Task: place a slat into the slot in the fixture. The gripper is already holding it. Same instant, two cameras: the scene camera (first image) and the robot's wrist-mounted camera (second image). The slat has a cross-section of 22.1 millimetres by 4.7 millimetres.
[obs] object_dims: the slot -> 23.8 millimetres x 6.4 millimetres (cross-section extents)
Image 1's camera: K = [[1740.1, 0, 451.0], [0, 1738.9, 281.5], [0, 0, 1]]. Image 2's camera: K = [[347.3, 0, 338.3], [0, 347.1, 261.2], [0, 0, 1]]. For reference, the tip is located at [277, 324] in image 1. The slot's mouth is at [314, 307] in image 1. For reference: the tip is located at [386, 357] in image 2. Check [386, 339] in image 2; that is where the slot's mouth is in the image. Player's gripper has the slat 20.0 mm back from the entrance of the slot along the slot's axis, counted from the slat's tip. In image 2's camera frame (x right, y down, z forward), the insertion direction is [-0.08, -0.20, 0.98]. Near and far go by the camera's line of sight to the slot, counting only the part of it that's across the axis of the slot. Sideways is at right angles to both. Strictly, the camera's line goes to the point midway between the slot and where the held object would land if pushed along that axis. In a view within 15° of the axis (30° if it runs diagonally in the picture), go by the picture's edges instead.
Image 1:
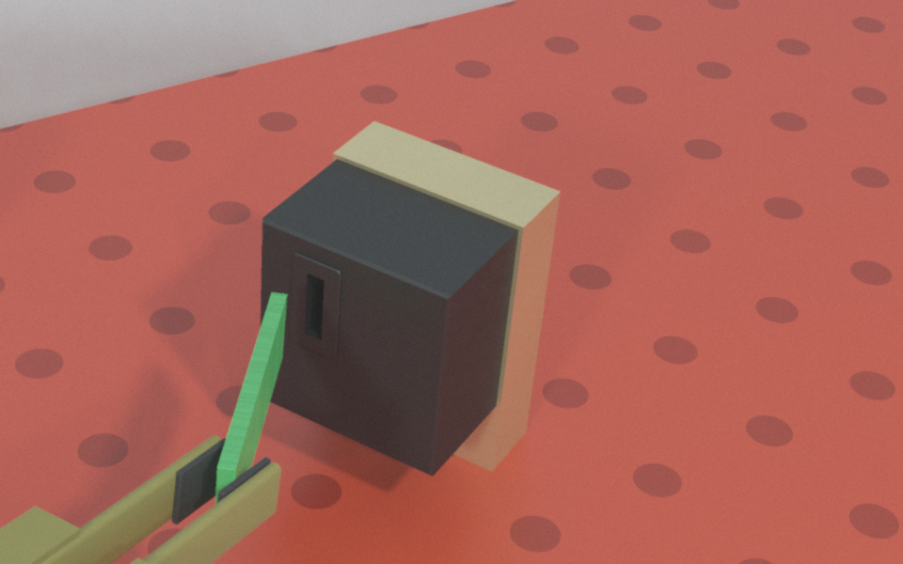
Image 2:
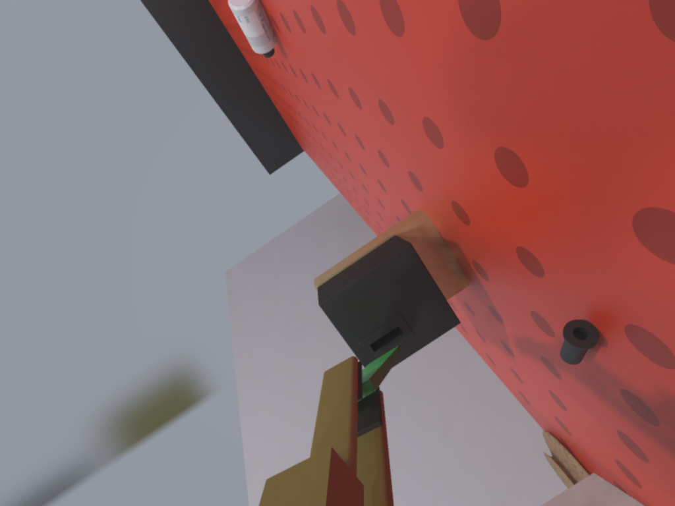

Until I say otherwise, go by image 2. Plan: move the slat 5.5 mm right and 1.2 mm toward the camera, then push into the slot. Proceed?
Not yet. Swing the slat's tail end 11° right and 25° away from the camera, pivoting on its tip. Then make that move, and push it straight in.
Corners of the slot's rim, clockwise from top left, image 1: [306, 273], [324, 280], [321, 340], [304, 333]
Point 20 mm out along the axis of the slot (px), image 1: [277, 339]
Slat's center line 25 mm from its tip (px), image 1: [264, 367]
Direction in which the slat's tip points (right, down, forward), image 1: [0.06, -0.47, 0.88]
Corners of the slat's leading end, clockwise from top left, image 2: [369, 363], [398, 345], [403, 352], [373, 370]
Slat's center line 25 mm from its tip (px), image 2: [379, 365]
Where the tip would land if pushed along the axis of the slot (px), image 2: [379, 344]
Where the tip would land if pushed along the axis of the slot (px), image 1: [313, 292]
